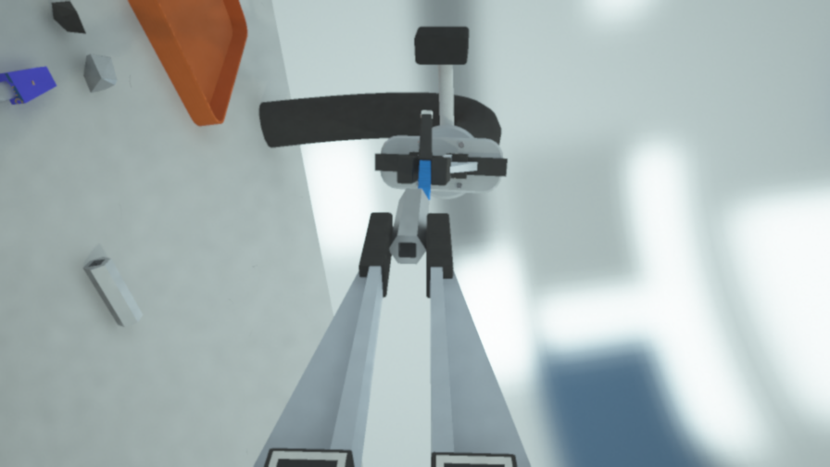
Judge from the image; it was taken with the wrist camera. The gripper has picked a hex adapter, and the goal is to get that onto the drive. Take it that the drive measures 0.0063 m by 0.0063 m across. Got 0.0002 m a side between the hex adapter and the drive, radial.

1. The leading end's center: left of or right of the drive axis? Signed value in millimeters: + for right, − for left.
-4.6
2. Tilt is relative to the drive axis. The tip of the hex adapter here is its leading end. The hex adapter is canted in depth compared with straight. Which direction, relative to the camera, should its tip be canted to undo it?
Toward the camera
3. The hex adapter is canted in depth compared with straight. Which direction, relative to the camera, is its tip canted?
Away from the camera
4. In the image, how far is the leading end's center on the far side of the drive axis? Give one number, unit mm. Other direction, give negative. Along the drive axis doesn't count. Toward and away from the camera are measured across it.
-1.7
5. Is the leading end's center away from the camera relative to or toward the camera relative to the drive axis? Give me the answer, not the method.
Toward
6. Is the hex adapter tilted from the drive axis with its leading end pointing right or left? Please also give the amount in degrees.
Right, 1°
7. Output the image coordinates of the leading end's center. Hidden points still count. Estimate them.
(414, 200)
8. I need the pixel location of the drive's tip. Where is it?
(424, 194)
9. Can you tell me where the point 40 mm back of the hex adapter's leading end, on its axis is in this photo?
(408, 242)
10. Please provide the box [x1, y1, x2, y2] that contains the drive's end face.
[418, 189, 429, 199]
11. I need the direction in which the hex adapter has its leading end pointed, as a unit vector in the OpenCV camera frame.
[0.05, -0.48, 0.87]
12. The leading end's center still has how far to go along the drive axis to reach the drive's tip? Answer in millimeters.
9.6 mm
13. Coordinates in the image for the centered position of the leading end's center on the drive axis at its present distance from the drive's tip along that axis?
(423, 204)
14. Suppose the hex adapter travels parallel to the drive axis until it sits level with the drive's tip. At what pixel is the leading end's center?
(414, 191)
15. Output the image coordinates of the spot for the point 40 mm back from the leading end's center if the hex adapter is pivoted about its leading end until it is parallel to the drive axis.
(410, 248)
